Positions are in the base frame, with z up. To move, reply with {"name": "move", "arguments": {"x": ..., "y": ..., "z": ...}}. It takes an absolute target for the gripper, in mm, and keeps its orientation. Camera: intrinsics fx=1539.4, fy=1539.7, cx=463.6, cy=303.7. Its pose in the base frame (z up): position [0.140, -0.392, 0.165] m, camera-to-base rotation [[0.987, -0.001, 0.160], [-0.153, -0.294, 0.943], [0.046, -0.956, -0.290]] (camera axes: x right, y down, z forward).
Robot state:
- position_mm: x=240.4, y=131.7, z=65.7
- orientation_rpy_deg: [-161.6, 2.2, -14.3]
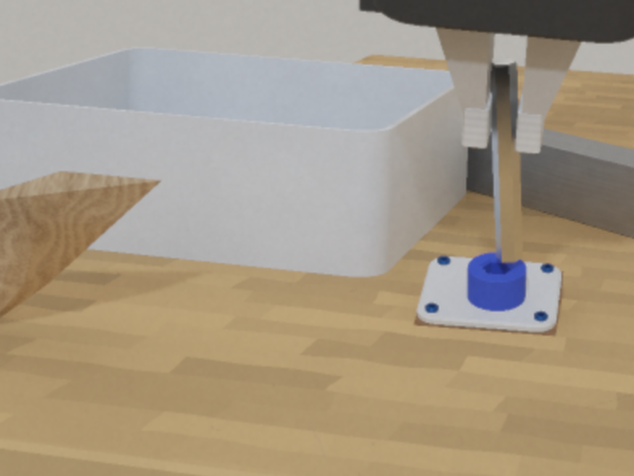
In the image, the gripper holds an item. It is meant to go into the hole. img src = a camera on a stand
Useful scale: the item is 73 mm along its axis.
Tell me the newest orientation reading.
[-161.6, 2.2, -14.3]
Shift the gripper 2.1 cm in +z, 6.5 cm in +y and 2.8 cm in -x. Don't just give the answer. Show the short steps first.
Now at x=240.4, y=131.7, z=65.7
Move by x=-28.0, y=65.0, z=21.0
x: 240.4 - 28.0 = 212.4
y: 131.7 + 65.0 = 196.7
z: 65.7 + 21.0 = 86.7
So: {"name": "move", "arguments": {"x": 212.4, "y": 196.7, "z": 86.7}}
